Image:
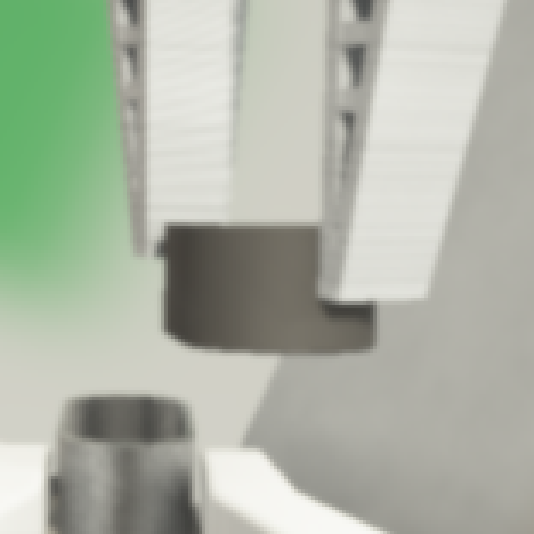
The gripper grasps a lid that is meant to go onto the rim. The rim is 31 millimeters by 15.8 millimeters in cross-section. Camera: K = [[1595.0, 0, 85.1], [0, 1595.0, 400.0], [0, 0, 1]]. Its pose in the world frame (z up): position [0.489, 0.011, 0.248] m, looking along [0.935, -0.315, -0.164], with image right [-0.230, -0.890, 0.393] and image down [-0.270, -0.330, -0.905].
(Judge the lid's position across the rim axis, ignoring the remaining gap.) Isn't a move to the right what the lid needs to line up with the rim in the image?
No
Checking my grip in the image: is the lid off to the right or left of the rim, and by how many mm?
Right, 16.1 mm
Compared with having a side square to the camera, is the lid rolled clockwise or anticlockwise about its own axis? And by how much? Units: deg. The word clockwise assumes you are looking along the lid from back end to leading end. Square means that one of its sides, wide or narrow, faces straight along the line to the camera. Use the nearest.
11° anticlockwise
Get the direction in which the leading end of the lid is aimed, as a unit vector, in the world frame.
[-0.15, -0.36, -0.92]
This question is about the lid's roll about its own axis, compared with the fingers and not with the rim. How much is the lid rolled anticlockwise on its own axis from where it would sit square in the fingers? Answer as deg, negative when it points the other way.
-23
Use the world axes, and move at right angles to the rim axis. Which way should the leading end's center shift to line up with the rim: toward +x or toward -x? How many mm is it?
3.1 mm +x
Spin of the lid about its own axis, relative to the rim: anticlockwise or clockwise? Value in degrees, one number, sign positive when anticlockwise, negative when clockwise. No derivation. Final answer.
7
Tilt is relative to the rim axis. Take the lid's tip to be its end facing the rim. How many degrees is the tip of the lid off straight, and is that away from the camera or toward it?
4°, toward the camera
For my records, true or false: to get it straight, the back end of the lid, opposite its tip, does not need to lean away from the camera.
True
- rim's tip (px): (126, 418)
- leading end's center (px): (263, 340)
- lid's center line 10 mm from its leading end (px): (265, 256)
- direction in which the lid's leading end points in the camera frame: [-0.01, 0.99, 0.12]
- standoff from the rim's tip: 9.5 mm
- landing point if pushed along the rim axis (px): (260, 418)
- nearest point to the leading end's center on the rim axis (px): (127, 339)
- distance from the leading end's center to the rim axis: 16.2 mm
